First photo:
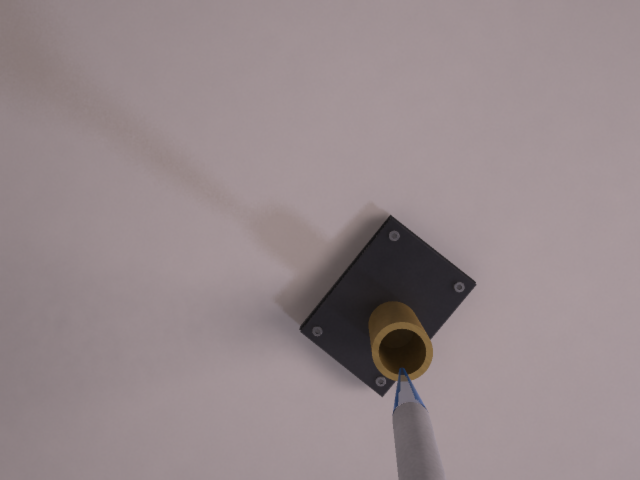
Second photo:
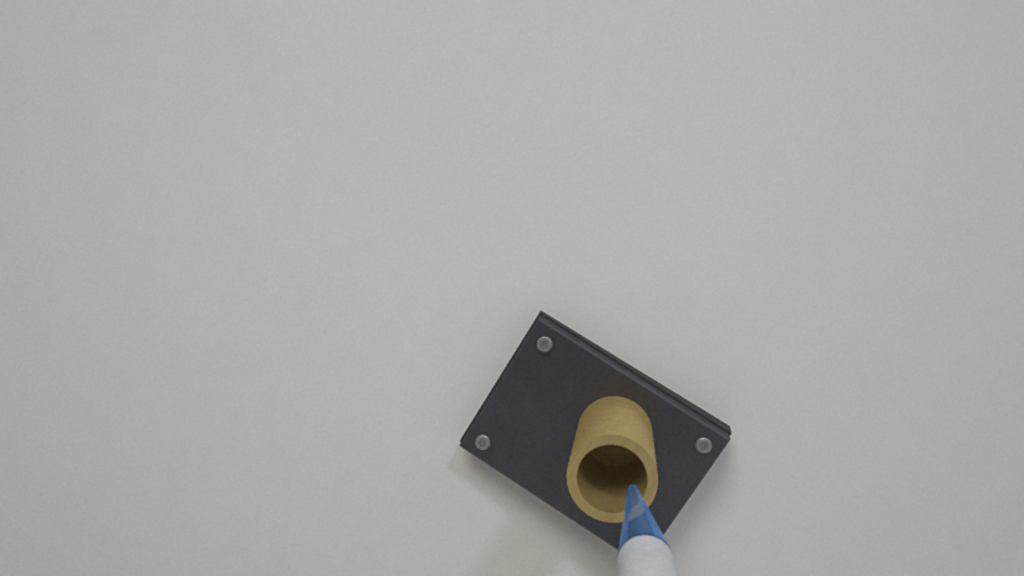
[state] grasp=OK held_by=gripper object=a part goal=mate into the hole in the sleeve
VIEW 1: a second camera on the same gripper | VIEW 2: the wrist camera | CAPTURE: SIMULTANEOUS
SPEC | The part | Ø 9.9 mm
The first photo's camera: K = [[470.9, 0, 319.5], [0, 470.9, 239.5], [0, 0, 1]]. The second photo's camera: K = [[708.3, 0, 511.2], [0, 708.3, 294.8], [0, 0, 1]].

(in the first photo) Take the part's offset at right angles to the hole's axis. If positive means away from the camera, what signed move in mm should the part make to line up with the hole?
-4.3 mm
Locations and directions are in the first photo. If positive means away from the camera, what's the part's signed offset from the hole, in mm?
+4.3 mm
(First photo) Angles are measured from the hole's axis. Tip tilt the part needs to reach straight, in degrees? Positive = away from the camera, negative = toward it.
+3°
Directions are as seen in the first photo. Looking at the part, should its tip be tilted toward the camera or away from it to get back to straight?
away
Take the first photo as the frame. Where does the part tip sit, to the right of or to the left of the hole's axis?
Left
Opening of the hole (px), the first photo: (402,351)
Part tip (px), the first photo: (402,370)
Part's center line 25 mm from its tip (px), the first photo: (408,404)
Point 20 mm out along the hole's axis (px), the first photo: (409,371)
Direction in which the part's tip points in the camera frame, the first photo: [0.10, -0.12, 0.99]
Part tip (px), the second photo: (632,488)
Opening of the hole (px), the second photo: (611,478)
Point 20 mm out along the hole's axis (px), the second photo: (609,512)
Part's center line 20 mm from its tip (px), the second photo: (639,527)
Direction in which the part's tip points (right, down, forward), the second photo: [0.10, -0.12, 0.99]
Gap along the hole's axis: 0.0054 m
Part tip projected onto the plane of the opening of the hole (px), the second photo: (632,480)
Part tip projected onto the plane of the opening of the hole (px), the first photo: (400,365)
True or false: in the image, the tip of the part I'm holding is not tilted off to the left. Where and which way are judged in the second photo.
False
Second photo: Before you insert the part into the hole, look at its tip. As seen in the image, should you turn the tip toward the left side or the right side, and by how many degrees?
The right side, 3 degrees
